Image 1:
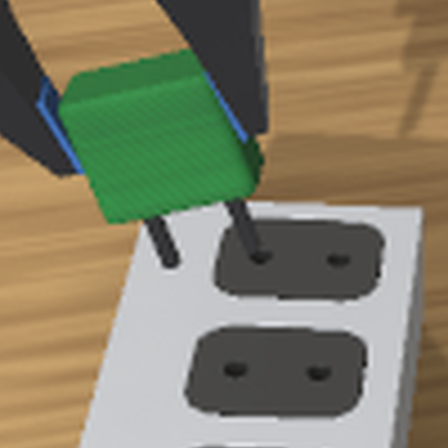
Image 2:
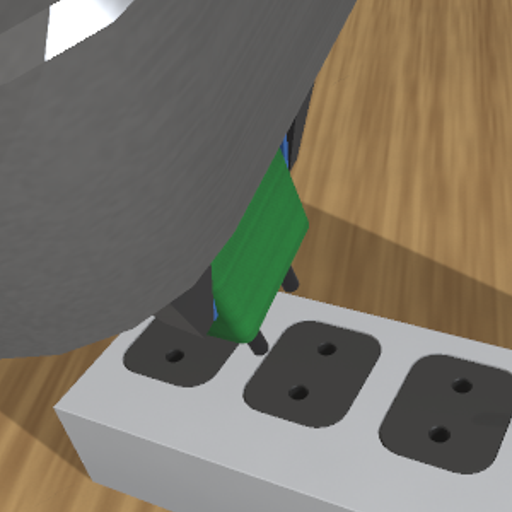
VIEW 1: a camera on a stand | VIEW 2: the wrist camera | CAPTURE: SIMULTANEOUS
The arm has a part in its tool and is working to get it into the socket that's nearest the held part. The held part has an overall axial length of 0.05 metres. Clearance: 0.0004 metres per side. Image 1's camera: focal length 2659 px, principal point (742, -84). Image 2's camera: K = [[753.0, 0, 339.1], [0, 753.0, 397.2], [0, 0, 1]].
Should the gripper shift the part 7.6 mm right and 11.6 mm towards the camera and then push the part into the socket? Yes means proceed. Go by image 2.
No. That move goes the wrong way. Tilt the part's back end 10.6° right and 14.1° away from the camera, pivoting on its leading end. Move the part 7.6 mm right and 11.6 mm away from the camera. Then guide it straight in.
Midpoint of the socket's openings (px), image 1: (277, 370)
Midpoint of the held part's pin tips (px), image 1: (213, 256)
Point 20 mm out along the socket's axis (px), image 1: (276, 302)
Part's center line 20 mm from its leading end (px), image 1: (183, 185)
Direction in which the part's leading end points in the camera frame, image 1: [0.23, 0.85, 0.47]
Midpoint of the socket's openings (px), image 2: (313, 369)
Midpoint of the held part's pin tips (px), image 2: (276, 317)
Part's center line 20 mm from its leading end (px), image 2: (251, 270)
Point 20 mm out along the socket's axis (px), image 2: (306, 319)
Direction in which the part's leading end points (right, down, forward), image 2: [0.21, 0.43, 0.88]
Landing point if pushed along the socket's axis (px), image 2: (291, 402)
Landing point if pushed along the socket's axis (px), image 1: (217, 367)
